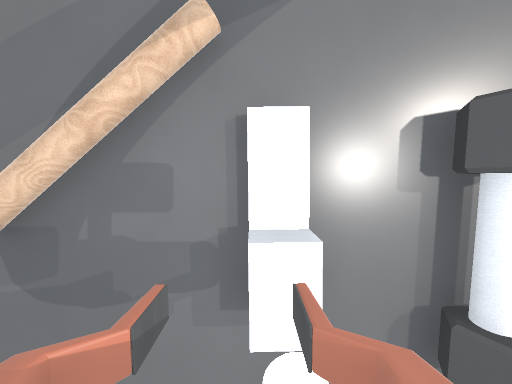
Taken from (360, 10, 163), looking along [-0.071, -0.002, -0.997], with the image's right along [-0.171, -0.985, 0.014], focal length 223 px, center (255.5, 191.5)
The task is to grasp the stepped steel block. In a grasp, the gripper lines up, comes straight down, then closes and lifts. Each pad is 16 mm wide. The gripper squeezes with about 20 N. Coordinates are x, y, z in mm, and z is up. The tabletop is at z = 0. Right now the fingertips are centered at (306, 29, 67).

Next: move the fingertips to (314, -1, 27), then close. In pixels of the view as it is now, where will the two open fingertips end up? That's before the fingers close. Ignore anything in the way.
(236, 245) and (325, 245)

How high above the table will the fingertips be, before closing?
27 mm

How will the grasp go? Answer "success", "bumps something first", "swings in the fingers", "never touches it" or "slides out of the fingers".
success
